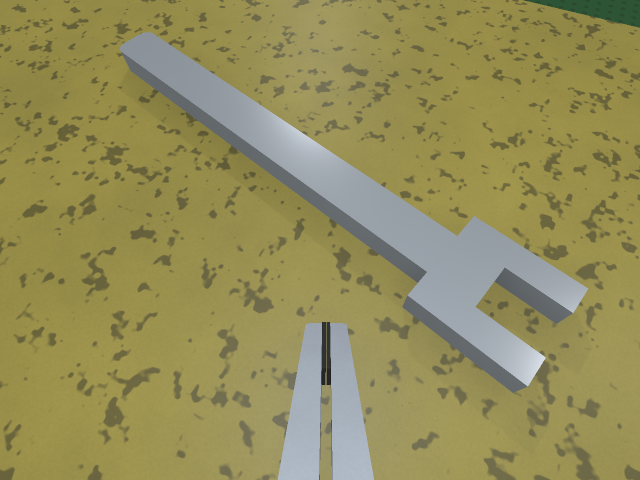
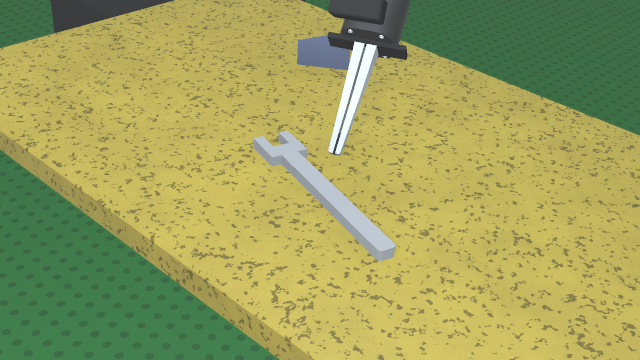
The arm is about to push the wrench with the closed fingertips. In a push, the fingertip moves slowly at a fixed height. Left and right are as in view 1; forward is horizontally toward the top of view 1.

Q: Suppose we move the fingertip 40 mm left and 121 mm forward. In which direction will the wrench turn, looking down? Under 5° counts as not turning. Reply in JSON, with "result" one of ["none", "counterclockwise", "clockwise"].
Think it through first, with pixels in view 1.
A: The push goes from (326, 329) to (239, 77).
In view 1, it goes mostly up.
The center of mass is at (316, 174).
The push's line passes left of the center of mass.
Pushing up, left of the center of mass, turns it clockwise.
Answer: {"result": "clockwise"}
